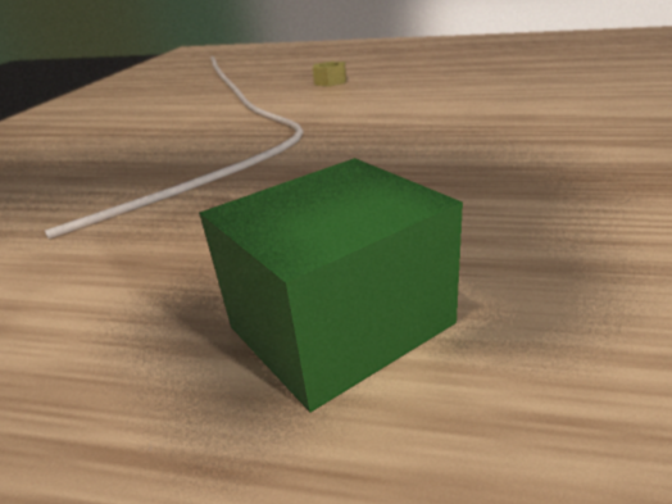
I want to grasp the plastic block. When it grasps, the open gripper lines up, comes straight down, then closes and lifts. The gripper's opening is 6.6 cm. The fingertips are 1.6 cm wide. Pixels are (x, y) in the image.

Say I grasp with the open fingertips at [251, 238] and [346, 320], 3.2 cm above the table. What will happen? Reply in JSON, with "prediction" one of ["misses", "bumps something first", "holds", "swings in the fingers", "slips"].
{"prediction": "holds"}
